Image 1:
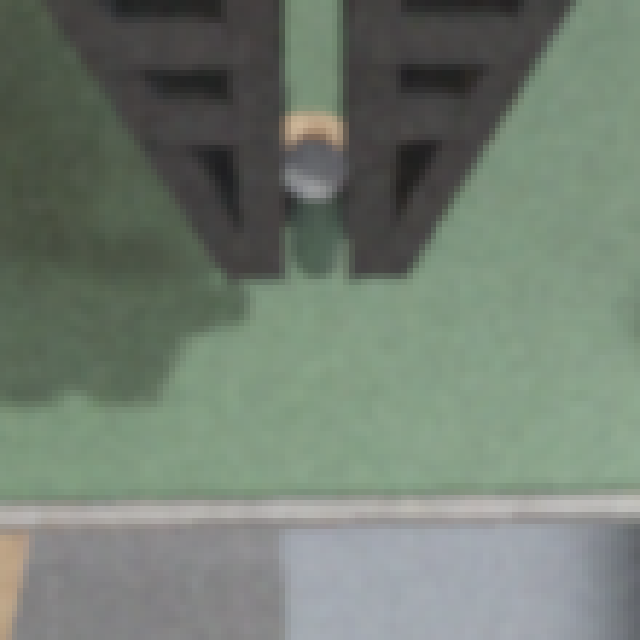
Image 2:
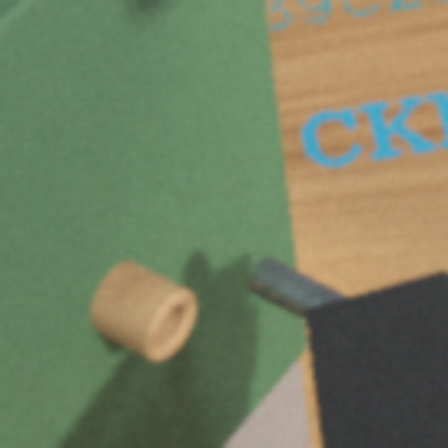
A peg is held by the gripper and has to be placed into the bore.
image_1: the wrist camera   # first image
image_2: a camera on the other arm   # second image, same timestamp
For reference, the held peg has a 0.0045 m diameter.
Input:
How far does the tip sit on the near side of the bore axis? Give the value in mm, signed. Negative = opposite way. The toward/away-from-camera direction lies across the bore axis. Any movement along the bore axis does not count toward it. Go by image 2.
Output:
-4.7

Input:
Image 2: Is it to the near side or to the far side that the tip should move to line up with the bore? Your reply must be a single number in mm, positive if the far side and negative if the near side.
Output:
-4.7

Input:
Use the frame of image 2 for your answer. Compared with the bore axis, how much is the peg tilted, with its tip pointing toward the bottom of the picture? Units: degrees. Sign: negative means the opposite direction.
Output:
0
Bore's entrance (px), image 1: (309, 154)
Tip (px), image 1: (316, 255)
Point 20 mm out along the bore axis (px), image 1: (307, 83)
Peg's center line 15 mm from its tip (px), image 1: (316, 213)
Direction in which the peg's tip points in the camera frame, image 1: [-0.01, 0.11, 0.99]
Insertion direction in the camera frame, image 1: [-0.01, 0.11, 0.99]
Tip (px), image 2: (261, 275)
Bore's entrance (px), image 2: (173, 327)
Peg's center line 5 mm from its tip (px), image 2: (298, 294)
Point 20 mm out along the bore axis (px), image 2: (326, 408)
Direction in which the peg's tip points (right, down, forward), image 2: [-0.83, -0.39, 0.41]
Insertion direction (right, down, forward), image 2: [-0.83, -0.39, 0.40]
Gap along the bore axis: 4.1 mm
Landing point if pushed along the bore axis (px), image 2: (231, 259)
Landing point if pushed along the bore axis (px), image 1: (317, 265)
